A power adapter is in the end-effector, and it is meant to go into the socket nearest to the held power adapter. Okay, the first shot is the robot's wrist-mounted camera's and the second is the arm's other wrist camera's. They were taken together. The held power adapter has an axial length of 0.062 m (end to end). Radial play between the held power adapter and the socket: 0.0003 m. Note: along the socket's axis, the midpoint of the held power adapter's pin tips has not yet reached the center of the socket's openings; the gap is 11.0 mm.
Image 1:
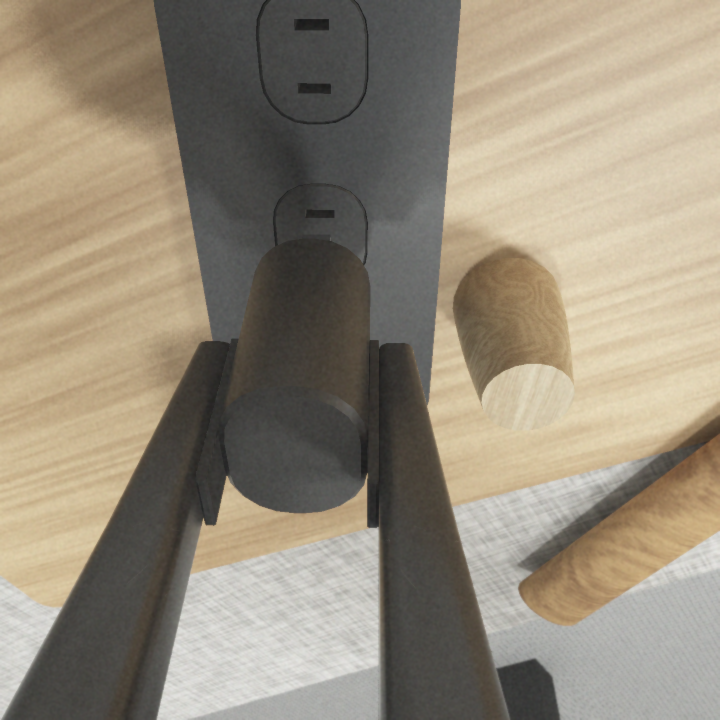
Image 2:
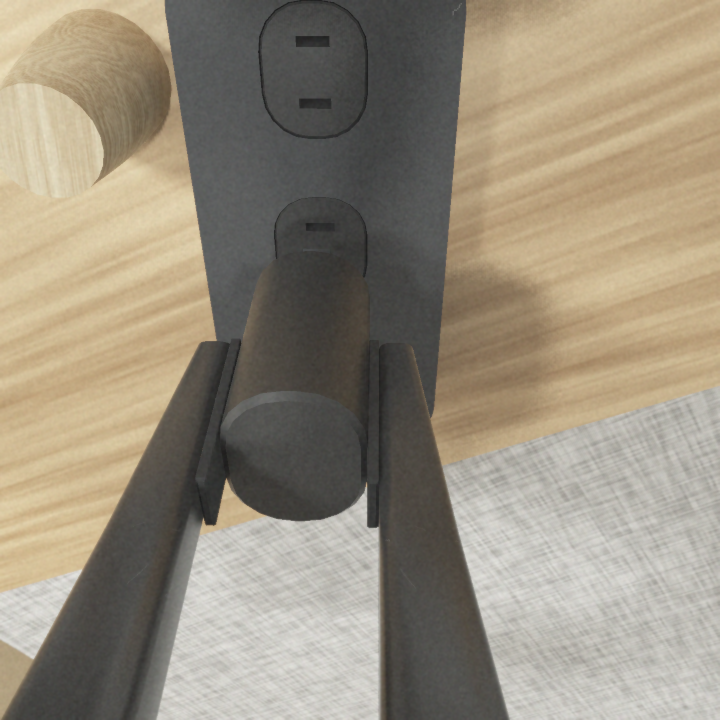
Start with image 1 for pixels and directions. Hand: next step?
It's lined up and straight, so guide it straight in.

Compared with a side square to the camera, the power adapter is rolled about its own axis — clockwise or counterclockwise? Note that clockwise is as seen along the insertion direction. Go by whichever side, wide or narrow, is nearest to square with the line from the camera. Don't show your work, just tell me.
Counterclockwise

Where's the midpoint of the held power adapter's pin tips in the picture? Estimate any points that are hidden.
(318, 260)

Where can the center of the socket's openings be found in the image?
(320, 237)

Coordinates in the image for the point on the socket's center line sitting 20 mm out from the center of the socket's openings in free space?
(315, 283)

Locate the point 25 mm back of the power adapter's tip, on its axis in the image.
(310, 325)

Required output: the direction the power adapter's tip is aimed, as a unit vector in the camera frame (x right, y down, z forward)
[0.02, -0.65, 0.76]

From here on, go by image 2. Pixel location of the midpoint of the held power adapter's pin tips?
(318, 274)

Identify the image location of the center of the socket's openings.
(321, 250)

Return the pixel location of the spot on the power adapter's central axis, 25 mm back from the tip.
(310, 337)

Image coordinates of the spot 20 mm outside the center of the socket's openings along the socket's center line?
(315, 294)

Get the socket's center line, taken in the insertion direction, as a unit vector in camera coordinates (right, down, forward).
[0.02, -0.62, 0.79]

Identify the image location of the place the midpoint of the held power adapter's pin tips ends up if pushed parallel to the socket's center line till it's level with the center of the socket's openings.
(321, 251)

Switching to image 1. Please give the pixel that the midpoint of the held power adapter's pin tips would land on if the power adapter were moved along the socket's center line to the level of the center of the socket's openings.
(320, 236)

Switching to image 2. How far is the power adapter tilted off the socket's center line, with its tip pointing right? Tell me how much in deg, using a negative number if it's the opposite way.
0

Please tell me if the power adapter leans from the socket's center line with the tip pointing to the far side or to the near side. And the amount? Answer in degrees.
0°
